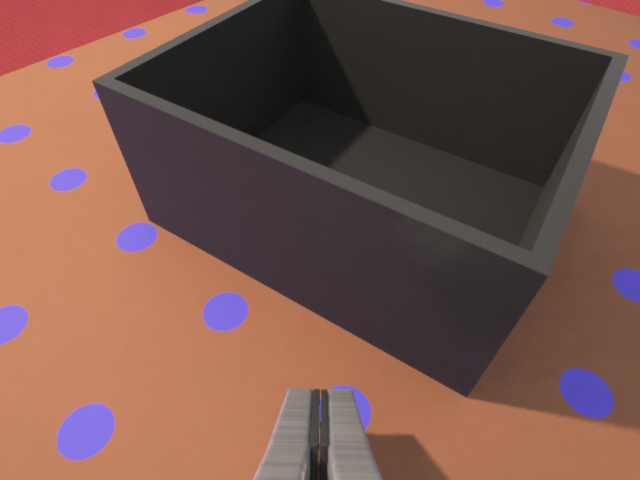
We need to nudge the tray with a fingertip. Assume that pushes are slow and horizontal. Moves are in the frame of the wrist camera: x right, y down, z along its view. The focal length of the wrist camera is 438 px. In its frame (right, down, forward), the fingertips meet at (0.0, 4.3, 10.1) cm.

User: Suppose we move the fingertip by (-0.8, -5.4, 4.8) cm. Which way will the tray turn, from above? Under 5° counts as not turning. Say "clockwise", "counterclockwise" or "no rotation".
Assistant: clockwise
